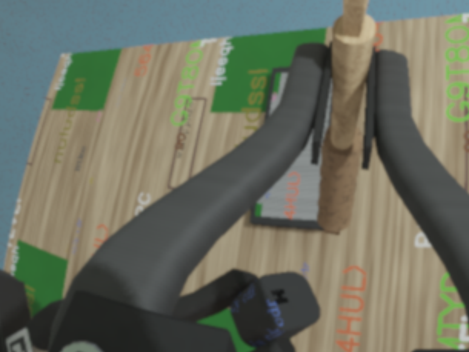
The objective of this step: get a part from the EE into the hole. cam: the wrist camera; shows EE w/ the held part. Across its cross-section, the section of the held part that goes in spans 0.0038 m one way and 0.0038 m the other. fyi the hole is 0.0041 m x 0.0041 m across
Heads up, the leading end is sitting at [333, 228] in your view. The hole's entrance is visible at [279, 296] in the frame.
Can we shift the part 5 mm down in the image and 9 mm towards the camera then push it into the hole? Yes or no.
No. Swing the part's rear end 21° down in the image and 21° away from the camera, pivoting on its leading end. Twist it 37° counterclockwise, as seen from its rear end. Then make that move, and push it straight in.

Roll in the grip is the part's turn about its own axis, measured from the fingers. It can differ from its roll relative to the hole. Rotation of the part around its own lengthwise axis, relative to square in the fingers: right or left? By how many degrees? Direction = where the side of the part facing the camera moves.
Unclear from this view: probably between 19° left and 14° right. I'd look again from closer, or from another side.

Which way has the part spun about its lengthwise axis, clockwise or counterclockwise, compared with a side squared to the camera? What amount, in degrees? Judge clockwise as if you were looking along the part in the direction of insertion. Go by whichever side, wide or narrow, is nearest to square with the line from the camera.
Unclear from this view: somewhere between 31° clockwise and 2° counterclockwise. A closer look or another angle would help.
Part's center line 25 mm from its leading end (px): [340, 162]
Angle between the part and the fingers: 90°
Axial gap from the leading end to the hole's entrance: 23 mm
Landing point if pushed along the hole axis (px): [288, 267]
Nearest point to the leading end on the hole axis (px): [326, 259]
